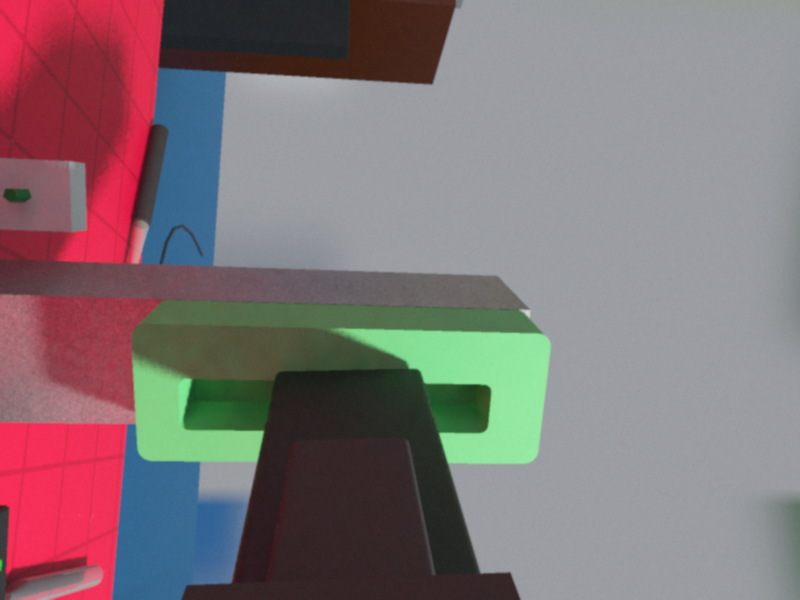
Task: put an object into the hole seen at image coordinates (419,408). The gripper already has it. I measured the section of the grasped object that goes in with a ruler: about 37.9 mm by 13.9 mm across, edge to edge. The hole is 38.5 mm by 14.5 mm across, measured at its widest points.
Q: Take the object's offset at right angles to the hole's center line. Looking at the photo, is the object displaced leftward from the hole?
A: Yes

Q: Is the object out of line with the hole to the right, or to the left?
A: left

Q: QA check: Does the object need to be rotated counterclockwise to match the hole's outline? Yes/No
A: No

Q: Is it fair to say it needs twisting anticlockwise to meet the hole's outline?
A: No

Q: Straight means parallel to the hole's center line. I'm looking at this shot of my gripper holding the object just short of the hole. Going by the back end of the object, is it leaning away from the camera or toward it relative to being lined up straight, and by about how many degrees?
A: Away from the camera, 2°

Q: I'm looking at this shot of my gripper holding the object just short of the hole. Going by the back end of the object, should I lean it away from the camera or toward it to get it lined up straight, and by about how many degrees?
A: Toward the camera, 2°

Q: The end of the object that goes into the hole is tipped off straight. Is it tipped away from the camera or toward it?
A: toward

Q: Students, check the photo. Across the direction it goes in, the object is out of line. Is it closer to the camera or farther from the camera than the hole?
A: Closer
